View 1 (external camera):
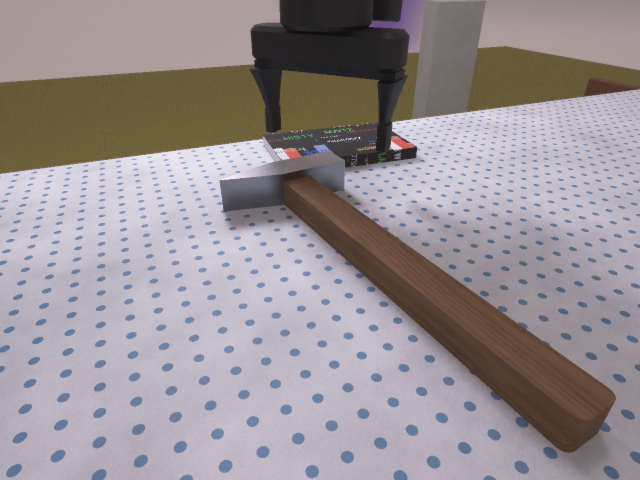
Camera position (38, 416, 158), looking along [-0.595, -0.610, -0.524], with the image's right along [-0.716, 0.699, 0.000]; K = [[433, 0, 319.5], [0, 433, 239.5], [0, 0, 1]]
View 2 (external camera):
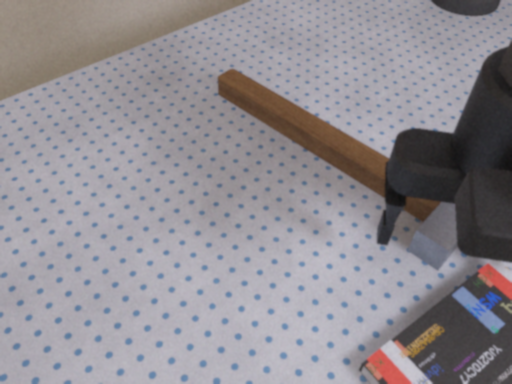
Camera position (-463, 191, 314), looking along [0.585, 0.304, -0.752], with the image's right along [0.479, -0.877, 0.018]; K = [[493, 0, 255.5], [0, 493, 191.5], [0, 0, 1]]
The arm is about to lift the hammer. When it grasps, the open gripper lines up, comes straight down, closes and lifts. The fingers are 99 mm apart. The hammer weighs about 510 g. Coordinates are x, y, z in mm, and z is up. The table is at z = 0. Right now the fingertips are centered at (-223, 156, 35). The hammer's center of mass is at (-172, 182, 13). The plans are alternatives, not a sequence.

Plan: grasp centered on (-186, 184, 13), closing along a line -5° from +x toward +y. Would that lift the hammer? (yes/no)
yes

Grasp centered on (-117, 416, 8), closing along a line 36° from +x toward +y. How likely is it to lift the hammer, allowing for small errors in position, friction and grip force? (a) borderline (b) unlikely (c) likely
b

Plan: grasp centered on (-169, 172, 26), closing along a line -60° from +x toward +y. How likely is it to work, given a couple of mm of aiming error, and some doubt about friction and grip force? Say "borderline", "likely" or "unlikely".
borderline
